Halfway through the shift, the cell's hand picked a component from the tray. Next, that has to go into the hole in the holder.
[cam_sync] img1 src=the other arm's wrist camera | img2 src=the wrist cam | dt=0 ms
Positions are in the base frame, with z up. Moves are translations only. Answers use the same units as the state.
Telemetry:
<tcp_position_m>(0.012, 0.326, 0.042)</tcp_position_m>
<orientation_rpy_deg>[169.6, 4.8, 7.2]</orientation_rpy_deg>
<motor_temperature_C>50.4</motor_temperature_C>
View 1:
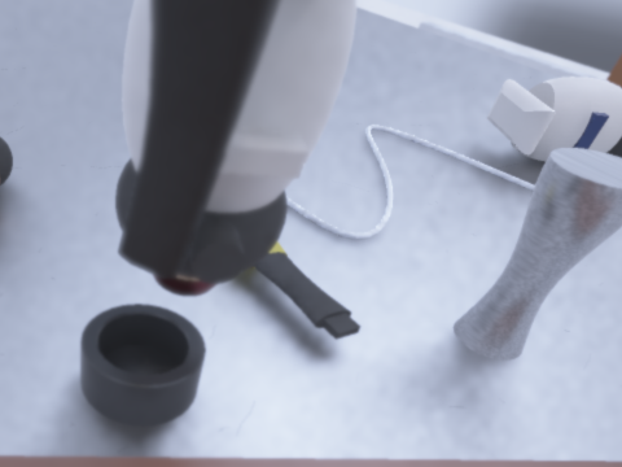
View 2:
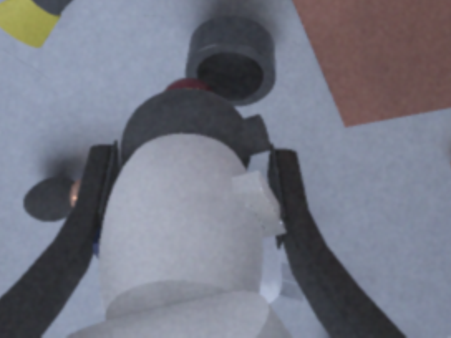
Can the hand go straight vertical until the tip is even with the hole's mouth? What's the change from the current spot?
(0.000, 0.000, -0.012)

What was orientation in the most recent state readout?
[169.6, 4.8, 7.2]
